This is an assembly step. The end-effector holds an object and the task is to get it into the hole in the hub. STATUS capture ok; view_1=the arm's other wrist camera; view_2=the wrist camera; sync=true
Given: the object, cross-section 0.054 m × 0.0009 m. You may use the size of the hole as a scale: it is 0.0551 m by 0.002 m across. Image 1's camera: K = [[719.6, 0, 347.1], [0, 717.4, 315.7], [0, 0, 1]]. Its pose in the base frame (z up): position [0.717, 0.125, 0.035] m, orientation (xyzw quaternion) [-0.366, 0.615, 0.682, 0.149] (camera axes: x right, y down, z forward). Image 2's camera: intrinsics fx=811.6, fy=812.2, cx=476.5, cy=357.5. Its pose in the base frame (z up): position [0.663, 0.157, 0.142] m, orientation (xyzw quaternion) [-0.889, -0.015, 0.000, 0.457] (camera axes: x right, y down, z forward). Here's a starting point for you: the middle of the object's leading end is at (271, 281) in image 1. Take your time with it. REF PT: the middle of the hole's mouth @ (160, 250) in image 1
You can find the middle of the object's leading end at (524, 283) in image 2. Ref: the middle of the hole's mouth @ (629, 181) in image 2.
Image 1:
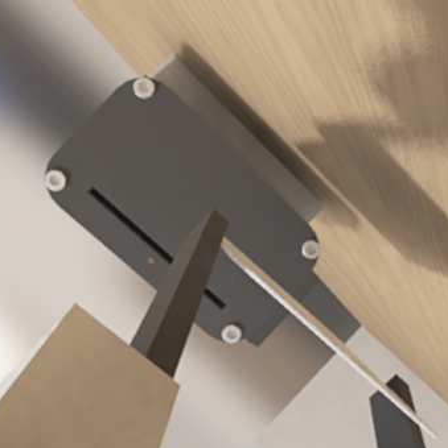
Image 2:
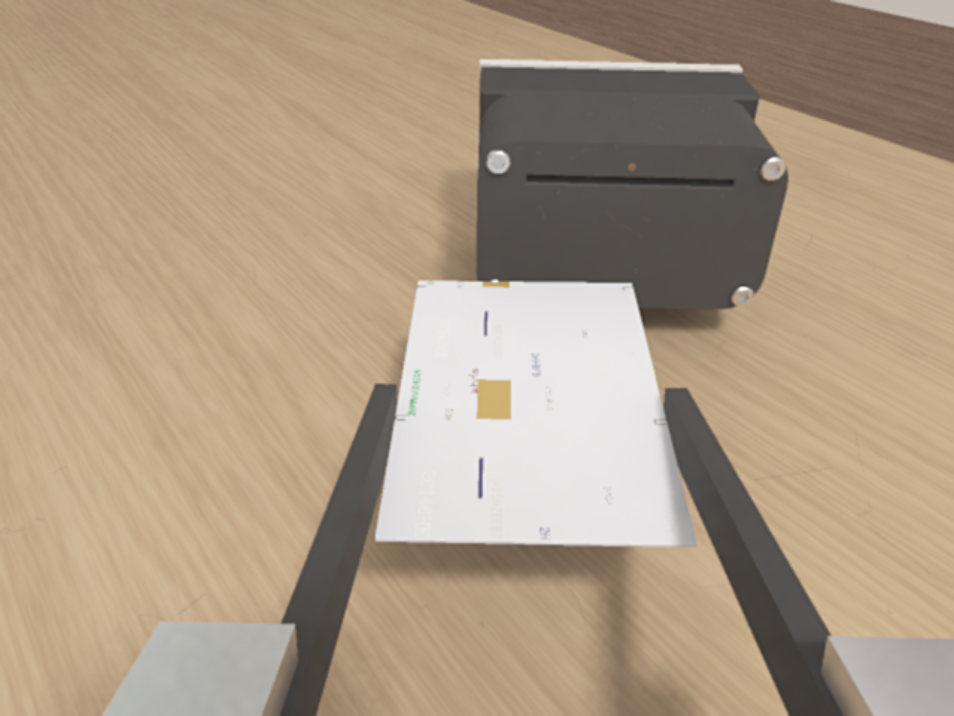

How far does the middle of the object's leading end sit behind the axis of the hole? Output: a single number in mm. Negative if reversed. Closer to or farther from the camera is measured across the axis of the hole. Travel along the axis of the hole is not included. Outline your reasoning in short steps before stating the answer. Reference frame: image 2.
Leading end at (524, 283), hole at (629, 181)
Gap along the axis ≈ 25.4 mm
Pushed straight in, it lands at (522, 237)
Its miss has a component of 34.9 px away from the viewer
Scale that way ≈ 3.34 px/mm
Offset = 34.9 / 3.34 = 10.4 mm
Answer: 10.4

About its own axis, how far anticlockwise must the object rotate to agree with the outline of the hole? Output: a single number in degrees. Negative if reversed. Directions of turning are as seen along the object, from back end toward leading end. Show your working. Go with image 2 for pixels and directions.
Across its leading end, its midline runs from (424, 282) to (625, 284)
Matched to the hole, that would run from (424, 280) to (625, 286)
So it's rolled about 1° anticlockwise
Answer: -1

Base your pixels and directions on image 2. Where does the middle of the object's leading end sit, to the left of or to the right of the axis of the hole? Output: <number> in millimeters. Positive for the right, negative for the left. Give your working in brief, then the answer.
Leading end at (524, 283), hole at (629, 181)
Gap along the axis ≈ 25.4 mm
Pushed straight in, it lands at (522, 237)
Its miss has a component of 114.6 px to the left
Scale that way ≈ 3.7 px/mm
Offset = 114.6 / 3.7 = 31.0 mm
Answer: -31.0
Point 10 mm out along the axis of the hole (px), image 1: (160, 254)
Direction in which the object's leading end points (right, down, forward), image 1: [-0.25, -0.20, 0.95]
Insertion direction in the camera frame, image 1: [-0.25, -0.20, 0.95]
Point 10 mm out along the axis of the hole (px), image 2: (634, 197)
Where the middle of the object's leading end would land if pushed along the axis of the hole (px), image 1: (260, 269)

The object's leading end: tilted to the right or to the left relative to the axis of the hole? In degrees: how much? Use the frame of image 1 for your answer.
0°

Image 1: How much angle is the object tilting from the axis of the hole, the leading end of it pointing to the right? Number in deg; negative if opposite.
0
